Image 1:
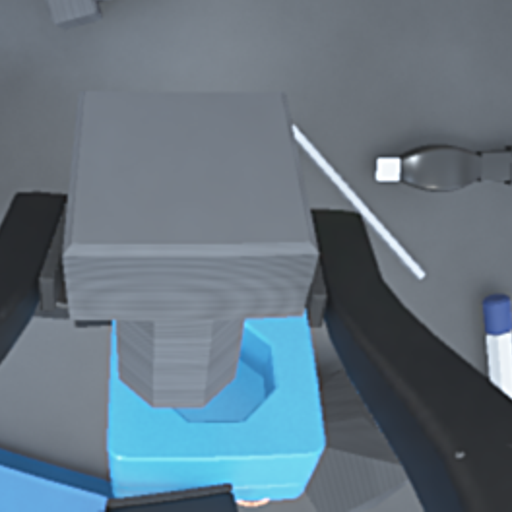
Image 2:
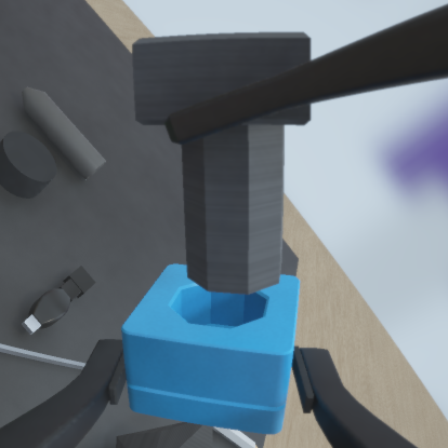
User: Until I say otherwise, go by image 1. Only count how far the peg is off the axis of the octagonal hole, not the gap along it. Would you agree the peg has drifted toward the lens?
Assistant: Yes
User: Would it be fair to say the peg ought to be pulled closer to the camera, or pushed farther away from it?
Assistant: pushed
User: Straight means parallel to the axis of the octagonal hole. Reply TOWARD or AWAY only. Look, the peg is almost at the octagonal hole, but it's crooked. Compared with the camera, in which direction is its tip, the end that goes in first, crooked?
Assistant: TOWARD
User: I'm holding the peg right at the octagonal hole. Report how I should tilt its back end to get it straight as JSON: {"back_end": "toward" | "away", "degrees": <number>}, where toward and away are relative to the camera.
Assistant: {"back_end": "toward", "degrees": 2.1}
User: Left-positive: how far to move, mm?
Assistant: -6.4 mm
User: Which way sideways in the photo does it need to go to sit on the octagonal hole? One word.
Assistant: right
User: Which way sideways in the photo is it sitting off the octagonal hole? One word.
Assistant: left
